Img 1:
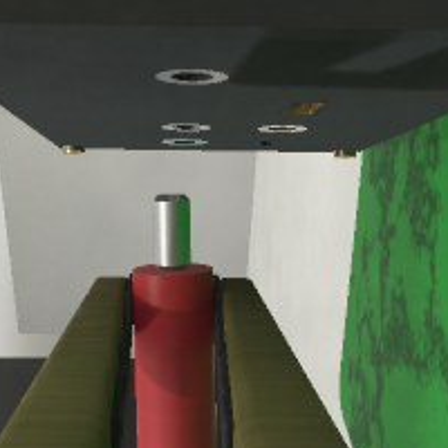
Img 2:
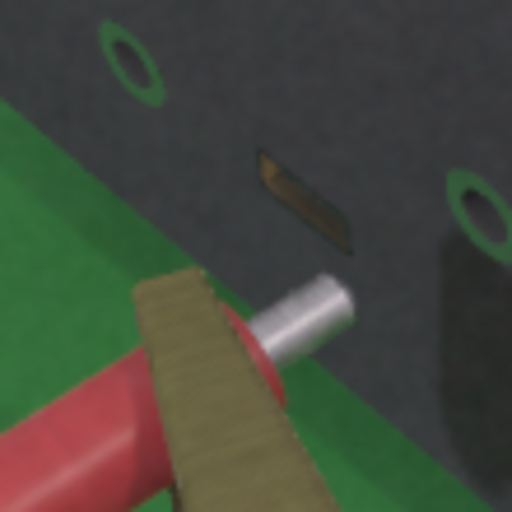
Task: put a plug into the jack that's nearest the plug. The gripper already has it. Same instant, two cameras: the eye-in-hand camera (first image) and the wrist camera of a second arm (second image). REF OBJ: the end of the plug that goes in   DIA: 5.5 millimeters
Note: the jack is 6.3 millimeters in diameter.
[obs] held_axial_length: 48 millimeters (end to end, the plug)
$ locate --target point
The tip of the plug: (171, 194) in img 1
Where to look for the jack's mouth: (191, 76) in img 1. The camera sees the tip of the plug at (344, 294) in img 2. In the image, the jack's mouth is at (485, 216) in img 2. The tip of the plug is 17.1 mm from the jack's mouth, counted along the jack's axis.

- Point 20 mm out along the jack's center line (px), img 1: (189, 214)
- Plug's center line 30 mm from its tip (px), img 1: (175, 393)
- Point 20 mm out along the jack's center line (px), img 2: (328, 335)
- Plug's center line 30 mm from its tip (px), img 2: (73, 469)
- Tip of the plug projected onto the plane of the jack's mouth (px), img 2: (478, 192)
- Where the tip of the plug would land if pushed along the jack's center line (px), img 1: (172, 77)
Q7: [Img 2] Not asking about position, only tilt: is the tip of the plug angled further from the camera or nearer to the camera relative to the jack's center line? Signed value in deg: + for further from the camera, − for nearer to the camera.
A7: -5
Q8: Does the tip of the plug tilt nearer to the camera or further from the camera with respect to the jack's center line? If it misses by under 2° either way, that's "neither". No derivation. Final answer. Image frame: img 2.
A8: Nearer
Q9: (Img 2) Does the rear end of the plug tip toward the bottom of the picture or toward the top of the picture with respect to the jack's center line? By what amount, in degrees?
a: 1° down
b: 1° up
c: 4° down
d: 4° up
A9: d
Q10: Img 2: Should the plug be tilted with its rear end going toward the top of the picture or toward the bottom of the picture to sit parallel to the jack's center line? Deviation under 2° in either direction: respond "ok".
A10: Down
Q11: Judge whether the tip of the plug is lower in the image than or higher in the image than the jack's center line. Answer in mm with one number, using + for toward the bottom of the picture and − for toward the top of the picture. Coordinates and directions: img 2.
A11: -2.2
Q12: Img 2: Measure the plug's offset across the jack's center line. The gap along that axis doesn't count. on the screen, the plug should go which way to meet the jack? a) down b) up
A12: a
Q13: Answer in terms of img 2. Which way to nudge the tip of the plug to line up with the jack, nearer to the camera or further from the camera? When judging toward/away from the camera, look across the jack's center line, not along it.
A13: Further
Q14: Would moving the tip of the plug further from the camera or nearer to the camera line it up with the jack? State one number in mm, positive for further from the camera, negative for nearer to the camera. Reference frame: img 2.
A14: 1.9
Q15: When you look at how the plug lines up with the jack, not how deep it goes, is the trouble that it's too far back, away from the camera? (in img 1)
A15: Yes
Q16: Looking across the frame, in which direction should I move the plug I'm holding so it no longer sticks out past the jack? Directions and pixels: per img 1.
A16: To the right.
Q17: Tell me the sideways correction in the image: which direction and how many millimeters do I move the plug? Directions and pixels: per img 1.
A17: Right, 2.8 mm
